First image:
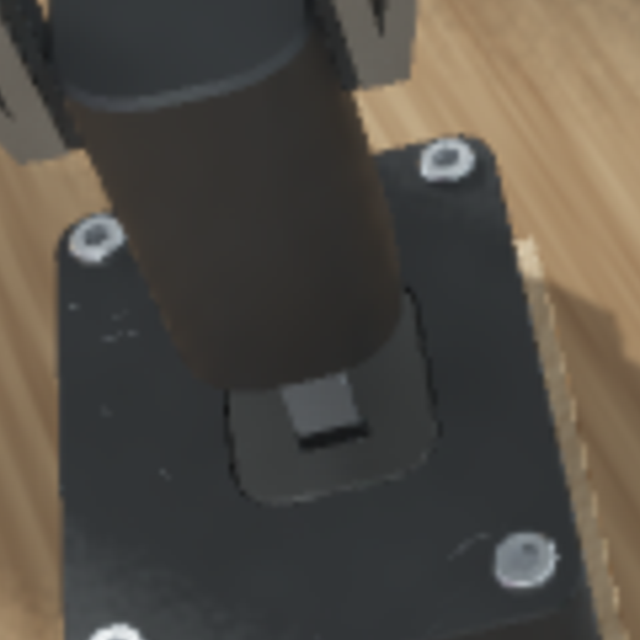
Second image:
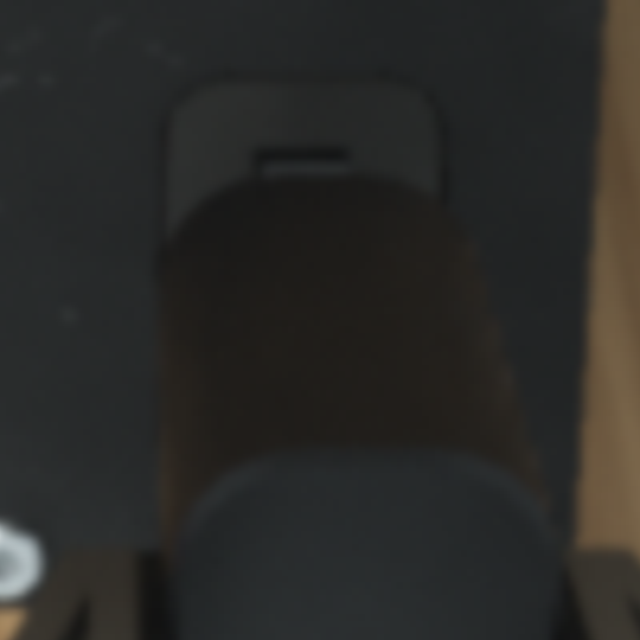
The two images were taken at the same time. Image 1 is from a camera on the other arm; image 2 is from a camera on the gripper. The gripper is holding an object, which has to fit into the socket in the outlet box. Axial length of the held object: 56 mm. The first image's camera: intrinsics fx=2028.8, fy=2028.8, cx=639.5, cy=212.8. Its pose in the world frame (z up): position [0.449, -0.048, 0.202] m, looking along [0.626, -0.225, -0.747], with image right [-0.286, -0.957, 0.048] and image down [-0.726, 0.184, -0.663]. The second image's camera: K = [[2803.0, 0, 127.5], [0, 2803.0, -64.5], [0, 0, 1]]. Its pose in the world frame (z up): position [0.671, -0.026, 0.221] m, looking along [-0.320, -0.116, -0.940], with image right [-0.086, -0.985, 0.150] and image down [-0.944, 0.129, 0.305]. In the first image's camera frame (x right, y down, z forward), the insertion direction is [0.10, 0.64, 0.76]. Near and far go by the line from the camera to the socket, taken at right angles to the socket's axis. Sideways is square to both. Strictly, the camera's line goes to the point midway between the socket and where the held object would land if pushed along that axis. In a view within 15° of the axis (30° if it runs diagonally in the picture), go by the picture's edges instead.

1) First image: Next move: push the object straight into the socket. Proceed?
Yes. It's lined up and straight, so slide it straight in.
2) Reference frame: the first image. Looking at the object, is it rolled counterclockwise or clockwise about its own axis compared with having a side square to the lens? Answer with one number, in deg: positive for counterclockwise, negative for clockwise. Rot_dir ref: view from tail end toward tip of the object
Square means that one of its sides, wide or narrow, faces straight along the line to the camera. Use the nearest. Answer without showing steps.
-10.3
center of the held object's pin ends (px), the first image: [322, 376]
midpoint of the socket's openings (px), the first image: [327, 385]
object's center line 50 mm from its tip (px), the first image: [196, 39]
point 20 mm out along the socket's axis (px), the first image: [282, 268]
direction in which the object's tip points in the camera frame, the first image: [0.10, 0.64, 0.76]
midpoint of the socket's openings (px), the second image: [301, 239]
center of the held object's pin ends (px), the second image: [302, 248]
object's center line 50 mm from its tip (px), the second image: [355, 600]
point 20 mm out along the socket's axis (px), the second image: [319, 358]
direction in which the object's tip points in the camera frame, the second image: [0.00, -0.31, 0.95]
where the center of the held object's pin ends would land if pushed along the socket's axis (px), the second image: [300, 239]
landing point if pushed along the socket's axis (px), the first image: [326, 385]
